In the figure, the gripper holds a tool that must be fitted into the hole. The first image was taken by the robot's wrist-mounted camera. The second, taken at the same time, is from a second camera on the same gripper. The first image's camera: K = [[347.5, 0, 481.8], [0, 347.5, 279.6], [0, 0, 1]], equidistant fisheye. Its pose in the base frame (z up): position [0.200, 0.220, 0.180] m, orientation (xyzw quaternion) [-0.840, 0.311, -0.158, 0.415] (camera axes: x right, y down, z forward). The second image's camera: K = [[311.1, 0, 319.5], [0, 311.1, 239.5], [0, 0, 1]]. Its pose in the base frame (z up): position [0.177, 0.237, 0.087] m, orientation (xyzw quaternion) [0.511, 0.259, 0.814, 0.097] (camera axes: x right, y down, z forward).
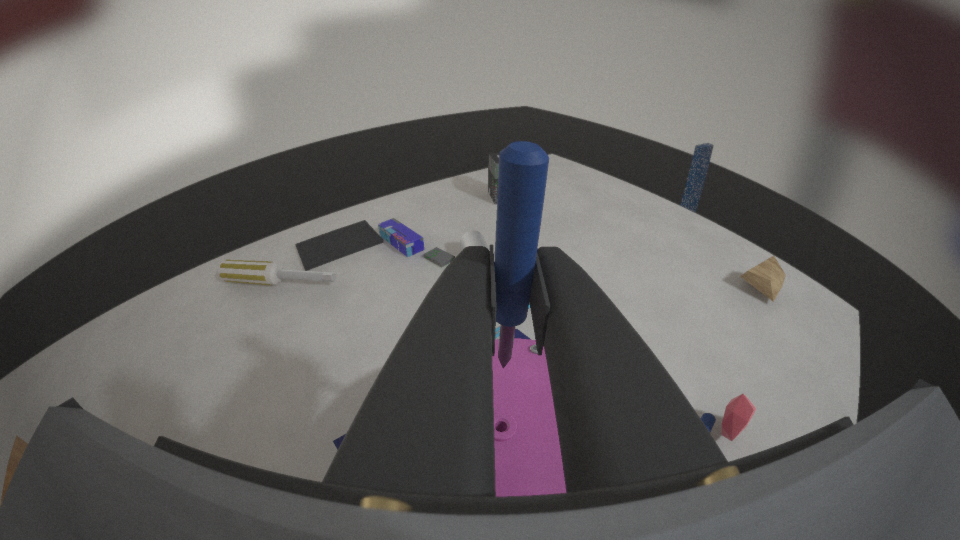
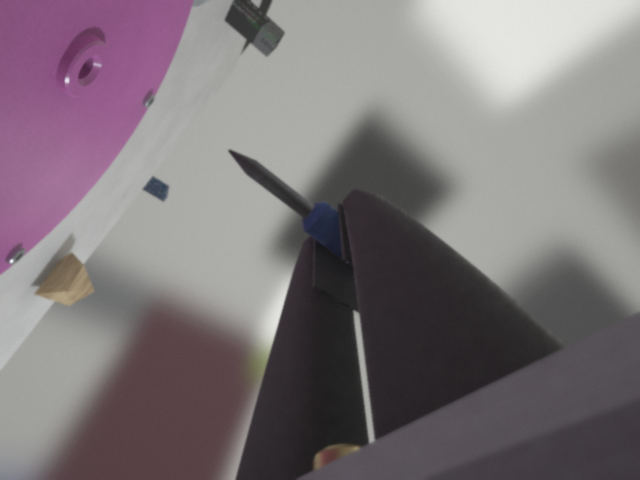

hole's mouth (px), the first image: [501, 425]
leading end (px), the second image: [228, 150]
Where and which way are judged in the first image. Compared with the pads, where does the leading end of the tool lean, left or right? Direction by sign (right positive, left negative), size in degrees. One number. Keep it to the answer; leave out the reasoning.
-1
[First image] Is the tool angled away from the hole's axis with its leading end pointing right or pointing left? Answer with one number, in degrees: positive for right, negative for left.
-1
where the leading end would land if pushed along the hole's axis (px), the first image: [499, 411]
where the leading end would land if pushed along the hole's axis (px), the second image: [108, 65]
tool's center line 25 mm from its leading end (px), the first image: [508, 321]
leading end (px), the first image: [503, 367]
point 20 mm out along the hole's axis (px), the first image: [503, 399]
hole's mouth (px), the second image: [90, 71]
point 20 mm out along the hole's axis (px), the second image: [179, 132]
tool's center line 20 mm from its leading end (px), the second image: [290, 197]
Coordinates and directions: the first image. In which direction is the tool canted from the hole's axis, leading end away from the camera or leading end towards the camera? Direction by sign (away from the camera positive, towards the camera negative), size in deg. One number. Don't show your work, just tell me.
5
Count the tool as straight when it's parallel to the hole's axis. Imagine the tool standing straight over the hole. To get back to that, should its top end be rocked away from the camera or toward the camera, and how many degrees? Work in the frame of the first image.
Away from the camera, 5 degrees.
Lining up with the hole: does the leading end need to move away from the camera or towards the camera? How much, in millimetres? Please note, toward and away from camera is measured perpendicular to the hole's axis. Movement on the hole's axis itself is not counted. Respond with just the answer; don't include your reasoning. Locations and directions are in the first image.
6.4 mm towards
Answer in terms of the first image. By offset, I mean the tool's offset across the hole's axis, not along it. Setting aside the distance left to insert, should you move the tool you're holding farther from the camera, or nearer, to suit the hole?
Nearer
